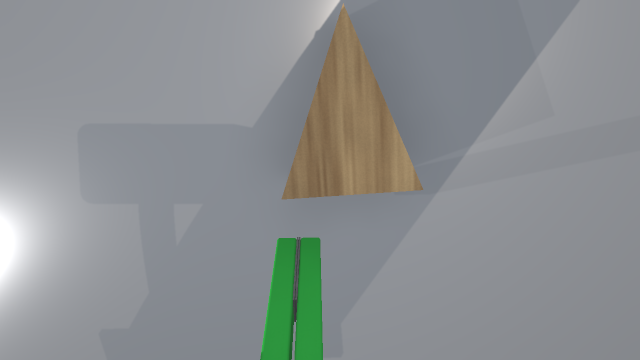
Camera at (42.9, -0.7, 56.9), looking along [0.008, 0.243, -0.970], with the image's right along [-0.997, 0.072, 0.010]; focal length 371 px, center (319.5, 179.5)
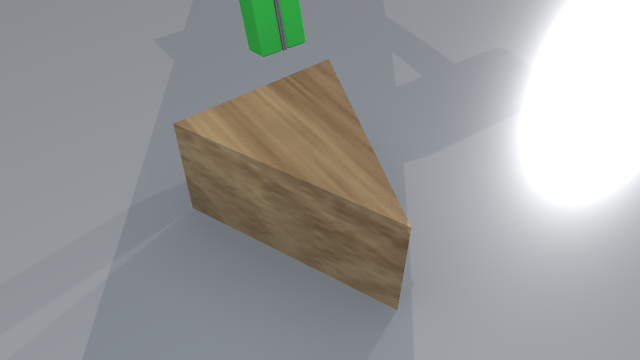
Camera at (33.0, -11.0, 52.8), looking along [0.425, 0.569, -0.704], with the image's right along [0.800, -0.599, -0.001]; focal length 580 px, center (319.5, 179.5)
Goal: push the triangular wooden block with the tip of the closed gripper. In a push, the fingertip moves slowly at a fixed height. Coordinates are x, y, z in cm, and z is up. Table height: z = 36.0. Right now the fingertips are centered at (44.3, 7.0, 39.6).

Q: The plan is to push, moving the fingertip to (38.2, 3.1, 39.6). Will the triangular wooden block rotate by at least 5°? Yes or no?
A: Yes
